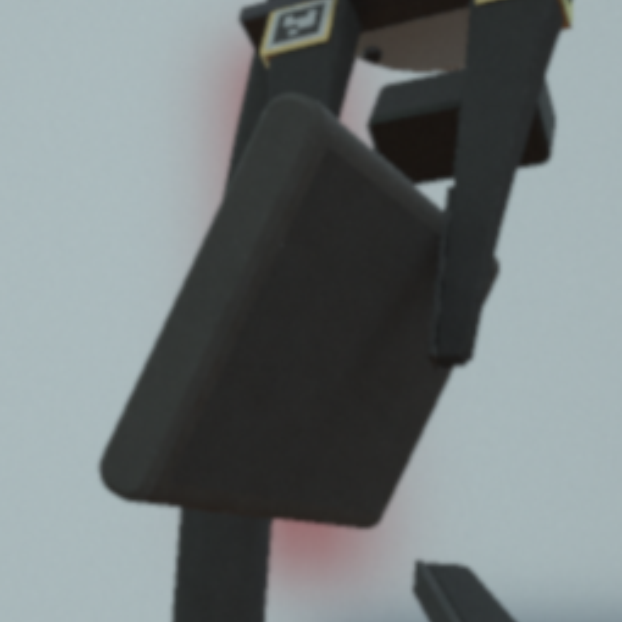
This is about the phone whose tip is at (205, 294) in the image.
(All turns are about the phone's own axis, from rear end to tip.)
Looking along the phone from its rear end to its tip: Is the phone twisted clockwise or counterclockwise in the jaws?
counterclockwise

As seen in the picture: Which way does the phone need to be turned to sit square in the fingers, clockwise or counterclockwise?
counterclockwise
